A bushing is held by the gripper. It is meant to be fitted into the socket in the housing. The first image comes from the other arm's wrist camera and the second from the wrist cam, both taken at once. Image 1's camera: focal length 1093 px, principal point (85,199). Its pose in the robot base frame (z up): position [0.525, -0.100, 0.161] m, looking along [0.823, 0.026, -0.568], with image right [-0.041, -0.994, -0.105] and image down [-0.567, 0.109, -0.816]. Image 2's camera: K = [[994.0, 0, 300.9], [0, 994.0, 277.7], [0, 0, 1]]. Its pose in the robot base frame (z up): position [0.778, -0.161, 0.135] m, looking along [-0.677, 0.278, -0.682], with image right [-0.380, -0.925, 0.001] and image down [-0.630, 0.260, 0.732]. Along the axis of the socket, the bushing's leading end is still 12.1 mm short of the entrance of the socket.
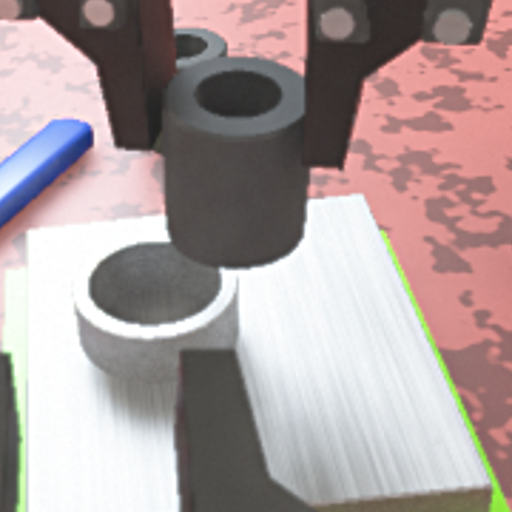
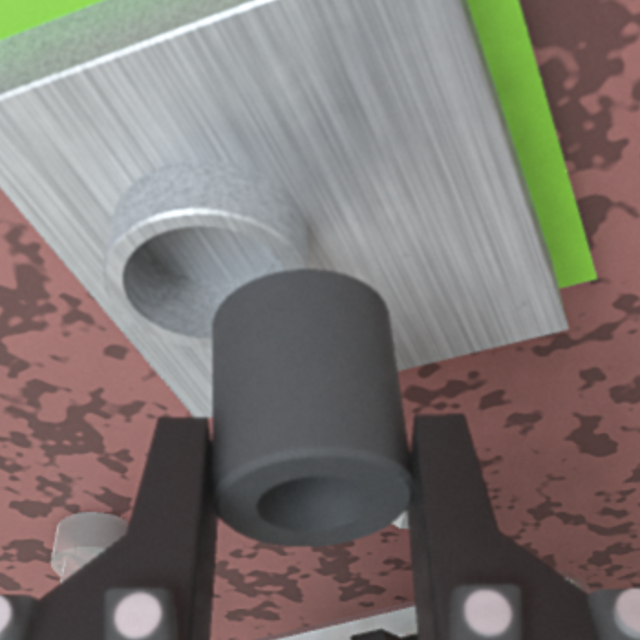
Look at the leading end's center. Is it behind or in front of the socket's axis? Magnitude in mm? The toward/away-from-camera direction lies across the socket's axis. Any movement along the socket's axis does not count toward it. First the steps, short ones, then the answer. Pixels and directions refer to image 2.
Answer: Image 2: leading end at (301,327), socket at (206,285)
Image 1: leading end at (234,223), socket at (154,281)
Let g be the gap along the axis, d the offset away from image 2's camera, and s the offset to the right in image 2
s ≈ 14.1 mm
In image 2 it looks 4.6 mm out along the axis: 0.74 g + 0.67 d - 0.04 s = 4.6
In image 1 it looks 9.0 mm out along the axis: 0.77 g - 0.58 d - 0.26 s = 9.0
Solving: g = 12.1 mm, d = -5.7 mm
So: In front, 5.7 mm

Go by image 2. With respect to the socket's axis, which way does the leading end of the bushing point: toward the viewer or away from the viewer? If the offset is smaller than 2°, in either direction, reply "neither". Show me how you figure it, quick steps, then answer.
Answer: Leading end at (301,327)
20 mm back along its center line: (310,452)
If it were straight, that would be at (301,448)
The difference has a component of 3.9 px away from the viewer
At about 4.43 px/mm, that's 3.9 / 4.43 = 0.9 mm
Its rear end leans asin(0.9 / 20) = 3° that way, so its leading end points toward the viewer
So: Toward

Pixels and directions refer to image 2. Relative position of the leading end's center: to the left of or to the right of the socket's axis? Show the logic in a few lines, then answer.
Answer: Leading end at (301,327), socket at (206,285)
Gap along the axis ≈ 12.1 mm
Pushed straight in, it lands at (301,264)
Its miss has a component of 94.2 px to the right
Scale that way ≈ 6.7 px/mm
Offset = 94.2 / 6.7 = 14.1 mm
So: Right

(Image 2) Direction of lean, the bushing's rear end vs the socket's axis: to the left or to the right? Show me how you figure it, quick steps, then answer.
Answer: Leading end at (301,327)
20 mm back along its center line: (310,452)
If it were straight, that would be at (301,448)
The difference has a component of 9.7 px to the right
At about 7.92 px/mm, that's 9.7 / 7.92 = 1.2 mm
Its rear end leans asin(1.2 / 20) = 3° that way, so its leading end points to the left
So: Right
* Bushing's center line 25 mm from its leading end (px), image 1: (237,105)
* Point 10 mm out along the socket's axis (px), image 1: (150,237)
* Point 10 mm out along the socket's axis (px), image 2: (201,336)
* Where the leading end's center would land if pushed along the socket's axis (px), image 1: (236,276)

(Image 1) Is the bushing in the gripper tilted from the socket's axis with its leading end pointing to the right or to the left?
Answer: Left

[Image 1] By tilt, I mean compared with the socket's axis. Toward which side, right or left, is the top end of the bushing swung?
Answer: right
